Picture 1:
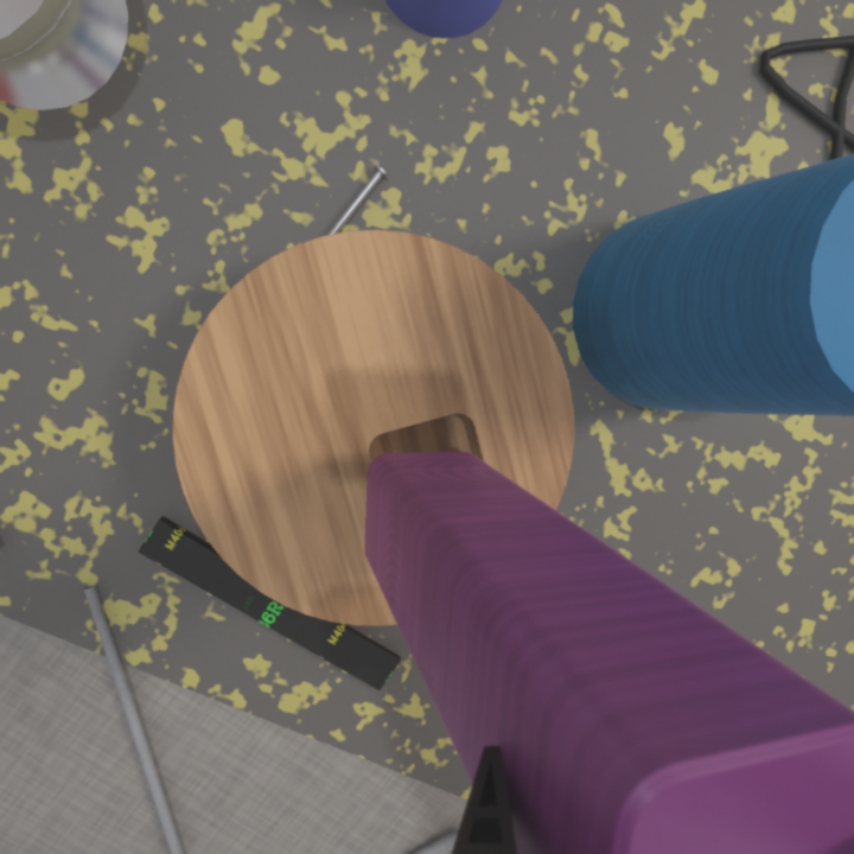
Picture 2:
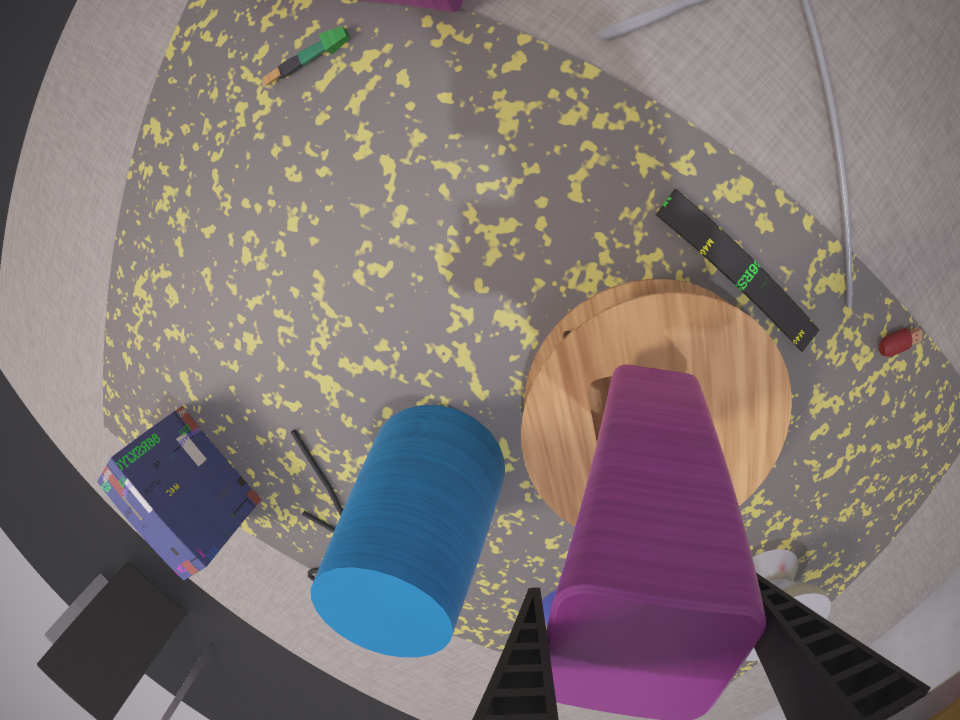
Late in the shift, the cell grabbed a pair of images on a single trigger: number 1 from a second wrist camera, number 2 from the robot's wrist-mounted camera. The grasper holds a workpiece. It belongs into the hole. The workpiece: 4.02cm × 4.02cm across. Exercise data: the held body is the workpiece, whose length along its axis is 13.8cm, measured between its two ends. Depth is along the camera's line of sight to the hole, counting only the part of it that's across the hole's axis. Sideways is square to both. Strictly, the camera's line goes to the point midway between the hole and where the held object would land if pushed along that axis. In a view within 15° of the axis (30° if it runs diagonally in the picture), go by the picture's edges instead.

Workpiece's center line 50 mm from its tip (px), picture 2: [651, 462]
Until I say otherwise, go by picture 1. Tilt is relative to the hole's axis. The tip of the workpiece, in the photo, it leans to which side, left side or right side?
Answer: left
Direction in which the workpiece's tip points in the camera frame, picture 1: [-0.29, -0.20, 0.93]
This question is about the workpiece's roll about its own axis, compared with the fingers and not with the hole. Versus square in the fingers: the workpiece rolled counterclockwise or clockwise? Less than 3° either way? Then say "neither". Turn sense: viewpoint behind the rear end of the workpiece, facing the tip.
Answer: Clockwise
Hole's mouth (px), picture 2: [632, 410]
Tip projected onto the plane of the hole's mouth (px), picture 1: [418, 496]
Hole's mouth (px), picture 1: [431, 475]
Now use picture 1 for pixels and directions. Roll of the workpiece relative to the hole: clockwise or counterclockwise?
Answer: Clockwise
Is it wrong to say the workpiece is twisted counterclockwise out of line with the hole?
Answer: Yes
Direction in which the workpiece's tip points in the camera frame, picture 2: [0.32, -0.26, 0.91]
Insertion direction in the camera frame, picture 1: [-0.09, -0.14, 0.99]
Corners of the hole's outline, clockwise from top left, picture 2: [585, 381], [667, 363], [675, 436], [598, 452]
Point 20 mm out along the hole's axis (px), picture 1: [437, 488]
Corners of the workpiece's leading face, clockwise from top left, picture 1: [370, 456], [476, 453], [469, 554], [366, 562]
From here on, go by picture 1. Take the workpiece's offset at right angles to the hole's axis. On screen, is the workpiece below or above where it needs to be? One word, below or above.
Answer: below
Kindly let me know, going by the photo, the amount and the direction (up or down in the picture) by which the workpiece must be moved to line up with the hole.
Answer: Up, 8 mm
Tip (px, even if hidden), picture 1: [422, 507]
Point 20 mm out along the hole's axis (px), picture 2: [639, 430]
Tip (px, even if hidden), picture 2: [650, 410]
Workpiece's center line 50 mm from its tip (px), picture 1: [476, 571]
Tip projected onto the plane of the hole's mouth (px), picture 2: [644, 396]
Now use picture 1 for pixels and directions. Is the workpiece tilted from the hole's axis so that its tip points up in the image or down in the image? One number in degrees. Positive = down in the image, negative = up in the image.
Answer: -4
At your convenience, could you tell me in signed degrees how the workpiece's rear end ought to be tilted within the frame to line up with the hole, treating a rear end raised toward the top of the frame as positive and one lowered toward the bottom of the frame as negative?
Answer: +4°
